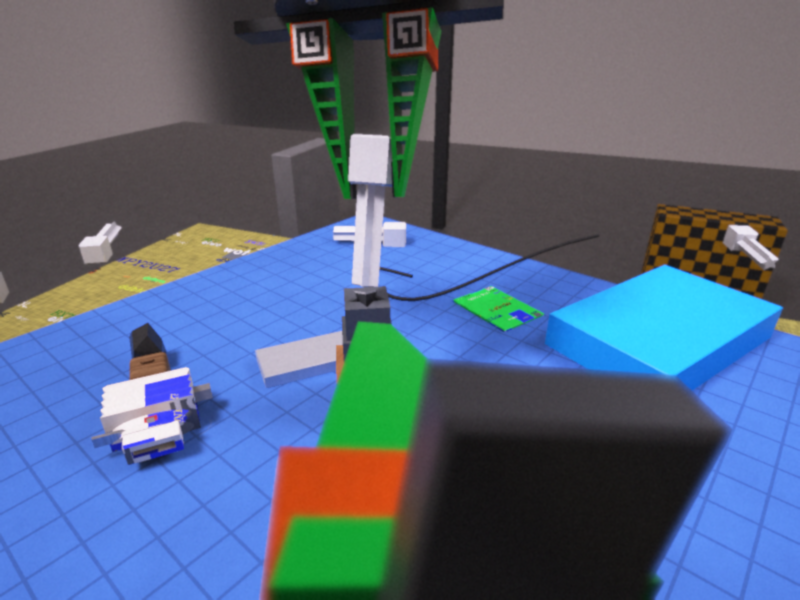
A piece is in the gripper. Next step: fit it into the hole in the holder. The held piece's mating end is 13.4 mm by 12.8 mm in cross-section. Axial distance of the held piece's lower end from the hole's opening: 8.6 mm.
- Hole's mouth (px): [366, 297]
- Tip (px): [366, 285]
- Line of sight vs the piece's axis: 80°
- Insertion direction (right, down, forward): [0.00, 0.88, 0.47]
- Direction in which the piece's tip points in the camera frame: [-0.08, 0.98, 0.20]
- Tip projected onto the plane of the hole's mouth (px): [366, 300]
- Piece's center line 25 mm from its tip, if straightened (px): [364, 237]
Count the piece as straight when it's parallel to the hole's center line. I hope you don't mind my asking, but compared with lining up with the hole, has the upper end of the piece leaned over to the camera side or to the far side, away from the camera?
Far side
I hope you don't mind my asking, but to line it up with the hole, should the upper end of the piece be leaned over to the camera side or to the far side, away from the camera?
Camera side
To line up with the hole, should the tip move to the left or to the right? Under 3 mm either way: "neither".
neither
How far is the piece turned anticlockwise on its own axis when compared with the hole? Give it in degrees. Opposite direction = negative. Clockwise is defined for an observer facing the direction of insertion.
-23
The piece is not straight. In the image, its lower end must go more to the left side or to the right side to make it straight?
right
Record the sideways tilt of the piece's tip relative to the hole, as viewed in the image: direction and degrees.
Left, 6°
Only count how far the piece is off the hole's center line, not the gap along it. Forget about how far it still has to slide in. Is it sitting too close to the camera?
Yes
